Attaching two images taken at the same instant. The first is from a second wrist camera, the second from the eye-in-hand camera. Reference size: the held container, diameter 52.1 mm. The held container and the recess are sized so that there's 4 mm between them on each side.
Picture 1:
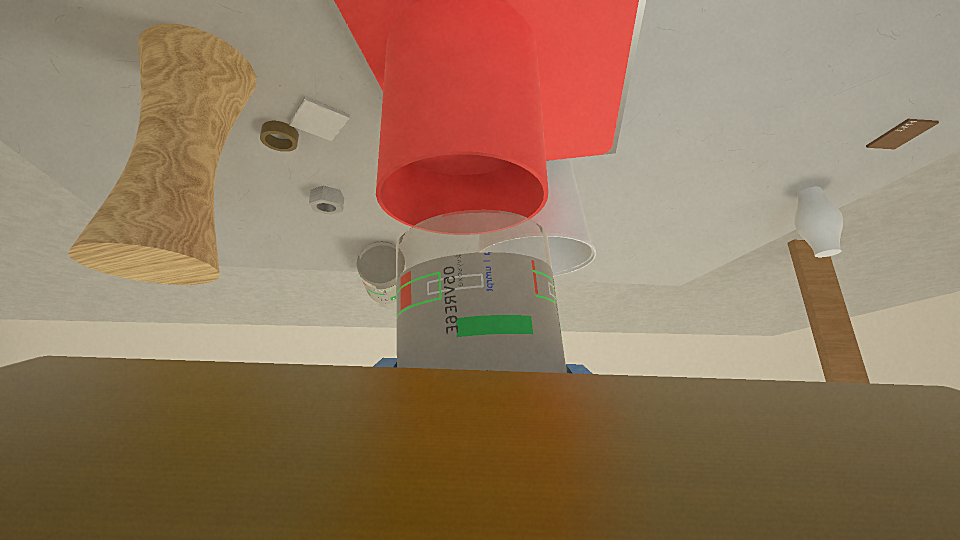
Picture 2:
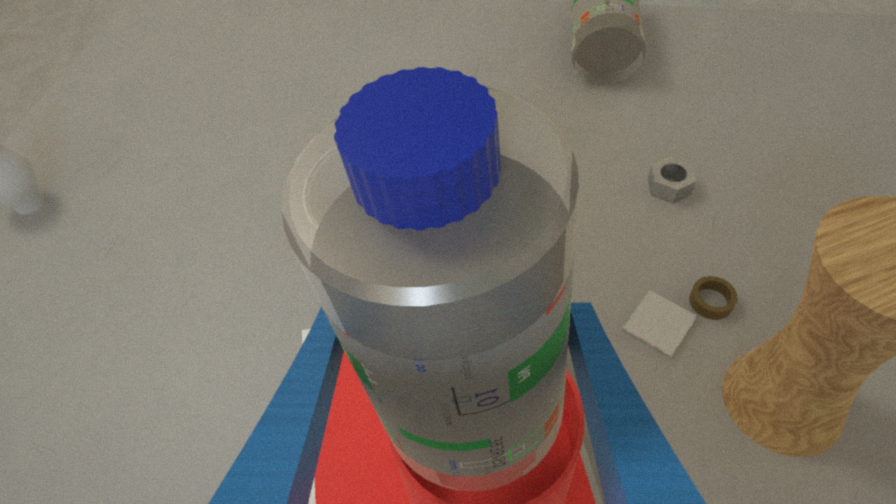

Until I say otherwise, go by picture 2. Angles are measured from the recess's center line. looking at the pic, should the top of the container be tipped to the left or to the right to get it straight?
right
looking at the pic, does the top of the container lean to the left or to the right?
left
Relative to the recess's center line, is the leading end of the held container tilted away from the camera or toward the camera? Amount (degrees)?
0°
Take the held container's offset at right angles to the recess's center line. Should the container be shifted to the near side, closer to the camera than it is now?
No
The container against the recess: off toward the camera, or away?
toward the camera
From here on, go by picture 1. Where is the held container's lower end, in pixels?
(471, 241)
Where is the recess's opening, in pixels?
(462, 200)
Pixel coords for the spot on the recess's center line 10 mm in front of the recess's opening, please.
(462, 225)
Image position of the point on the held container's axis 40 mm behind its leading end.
(480, 357)
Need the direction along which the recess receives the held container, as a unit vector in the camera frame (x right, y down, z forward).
[-0.02, -0.94, 0.35]
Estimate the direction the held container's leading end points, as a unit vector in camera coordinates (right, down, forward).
[-0.07, -0.93, 0.35]
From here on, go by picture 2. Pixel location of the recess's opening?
(484, 413)
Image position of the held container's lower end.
(473, 402)
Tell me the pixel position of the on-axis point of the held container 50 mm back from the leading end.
(455, 313)
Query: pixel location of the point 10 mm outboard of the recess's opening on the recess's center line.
(484, 400)
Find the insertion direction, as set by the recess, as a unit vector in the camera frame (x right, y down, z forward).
[0.06, 0.61, 0.79]
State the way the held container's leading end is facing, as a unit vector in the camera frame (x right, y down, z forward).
[0.12, 0.60, 0.79]
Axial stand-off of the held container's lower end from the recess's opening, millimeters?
18.5 mm
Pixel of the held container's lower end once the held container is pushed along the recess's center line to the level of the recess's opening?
(474, 426)
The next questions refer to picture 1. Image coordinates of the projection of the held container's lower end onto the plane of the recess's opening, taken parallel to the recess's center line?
(471, 194)
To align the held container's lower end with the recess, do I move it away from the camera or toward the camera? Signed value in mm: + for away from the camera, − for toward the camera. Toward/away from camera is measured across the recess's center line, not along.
4.4
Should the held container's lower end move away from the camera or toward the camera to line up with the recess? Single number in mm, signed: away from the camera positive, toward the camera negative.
4.4
